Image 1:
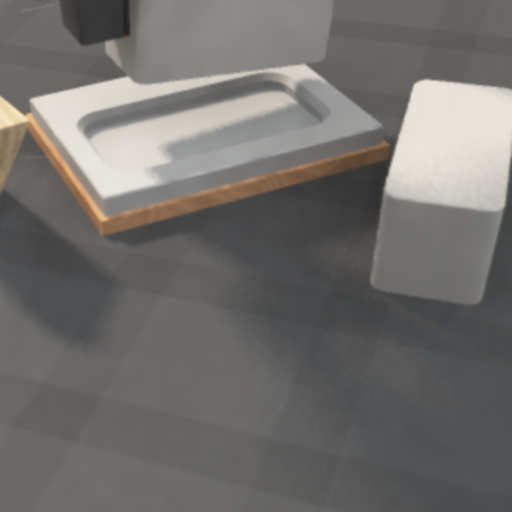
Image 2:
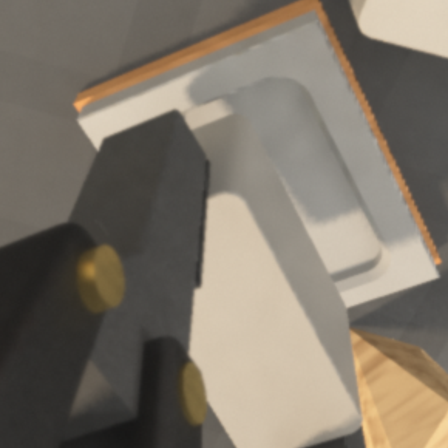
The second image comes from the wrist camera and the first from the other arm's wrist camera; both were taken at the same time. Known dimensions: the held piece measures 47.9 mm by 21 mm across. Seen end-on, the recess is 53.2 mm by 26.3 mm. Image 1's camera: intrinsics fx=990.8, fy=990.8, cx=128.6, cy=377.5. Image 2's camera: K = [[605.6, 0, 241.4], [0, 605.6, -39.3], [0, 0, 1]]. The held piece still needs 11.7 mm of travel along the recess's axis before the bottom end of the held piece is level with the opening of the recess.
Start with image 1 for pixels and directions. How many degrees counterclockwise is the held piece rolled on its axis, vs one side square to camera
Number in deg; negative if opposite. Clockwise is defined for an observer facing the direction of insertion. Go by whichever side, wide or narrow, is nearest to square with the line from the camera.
+28

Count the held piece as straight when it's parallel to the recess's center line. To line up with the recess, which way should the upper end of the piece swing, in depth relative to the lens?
Toward the lens

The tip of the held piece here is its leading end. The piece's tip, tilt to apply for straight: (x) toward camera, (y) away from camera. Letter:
y

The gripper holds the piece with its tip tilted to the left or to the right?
The tip is tilted to the left.

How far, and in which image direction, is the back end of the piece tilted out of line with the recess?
5° to the right

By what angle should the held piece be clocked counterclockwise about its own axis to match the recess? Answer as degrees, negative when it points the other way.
0

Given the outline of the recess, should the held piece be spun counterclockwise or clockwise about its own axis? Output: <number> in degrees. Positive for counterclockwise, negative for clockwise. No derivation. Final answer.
0

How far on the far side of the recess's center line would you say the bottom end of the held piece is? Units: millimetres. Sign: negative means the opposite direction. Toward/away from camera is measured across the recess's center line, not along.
+7.6

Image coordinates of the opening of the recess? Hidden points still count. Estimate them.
(203, 117)

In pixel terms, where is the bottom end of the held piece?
(215, 55)

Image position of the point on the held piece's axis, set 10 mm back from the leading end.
(219, 11)

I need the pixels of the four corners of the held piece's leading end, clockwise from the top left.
(101, 48), (284, 27), (328, 61), (136, 86)

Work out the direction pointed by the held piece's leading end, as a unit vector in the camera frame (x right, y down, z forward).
[-0.05, 0.76, 0.65]

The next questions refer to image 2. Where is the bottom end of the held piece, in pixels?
(247, 235)

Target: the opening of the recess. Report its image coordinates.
(284, 201)

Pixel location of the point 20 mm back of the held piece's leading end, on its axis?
(242, 329)

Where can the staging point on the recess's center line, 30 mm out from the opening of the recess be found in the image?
(296, 340)

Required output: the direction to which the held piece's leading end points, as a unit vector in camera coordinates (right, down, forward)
[0.04, -0.27, 0.96]

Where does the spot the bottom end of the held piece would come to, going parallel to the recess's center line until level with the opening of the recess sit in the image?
(247, 190)

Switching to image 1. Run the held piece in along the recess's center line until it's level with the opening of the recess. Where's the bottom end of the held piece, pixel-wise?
(214, 102)

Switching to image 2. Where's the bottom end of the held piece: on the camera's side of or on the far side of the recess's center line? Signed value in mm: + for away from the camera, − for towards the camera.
-3.1

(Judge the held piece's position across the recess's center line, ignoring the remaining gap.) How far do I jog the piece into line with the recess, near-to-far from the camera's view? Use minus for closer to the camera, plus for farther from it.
+3.1 mm
